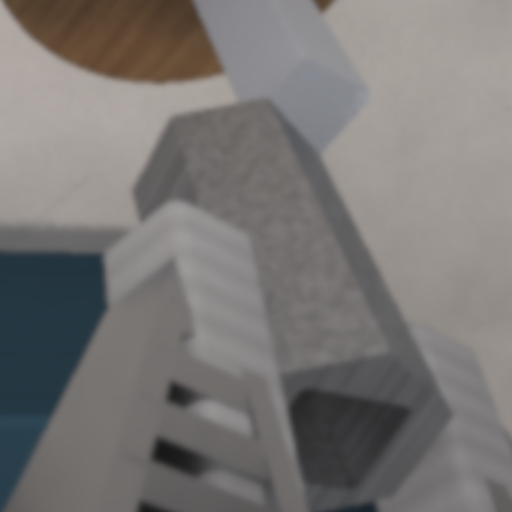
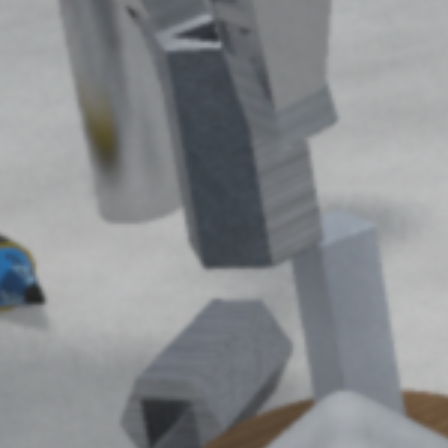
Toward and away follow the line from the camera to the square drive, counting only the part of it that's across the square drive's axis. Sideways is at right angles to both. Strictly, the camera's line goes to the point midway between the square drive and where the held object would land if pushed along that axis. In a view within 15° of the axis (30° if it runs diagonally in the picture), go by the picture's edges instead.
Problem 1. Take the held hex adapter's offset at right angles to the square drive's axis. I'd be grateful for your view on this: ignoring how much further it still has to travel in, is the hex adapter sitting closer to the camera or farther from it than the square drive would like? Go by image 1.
farther
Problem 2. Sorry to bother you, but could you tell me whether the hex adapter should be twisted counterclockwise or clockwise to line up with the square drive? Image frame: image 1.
Clockwise
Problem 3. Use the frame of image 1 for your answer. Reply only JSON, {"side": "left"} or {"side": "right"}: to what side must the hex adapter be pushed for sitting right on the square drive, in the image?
{"side": "right"}
